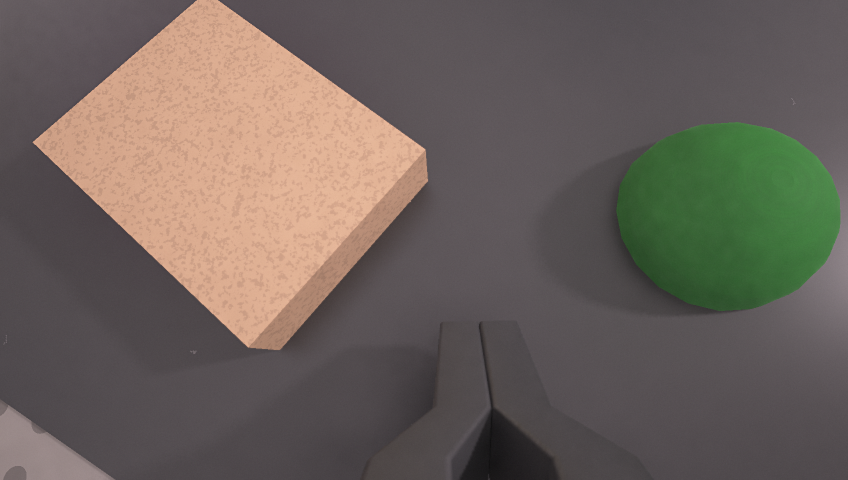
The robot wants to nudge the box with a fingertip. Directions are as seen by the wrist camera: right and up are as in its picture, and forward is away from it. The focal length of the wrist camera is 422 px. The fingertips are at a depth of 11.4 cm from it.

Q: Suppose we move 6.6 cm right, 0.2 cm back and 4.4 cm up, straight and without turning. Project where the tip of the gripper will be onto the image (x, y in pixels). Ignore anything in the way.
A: (726, 192)

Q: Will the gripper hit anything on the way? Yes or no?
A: Yes
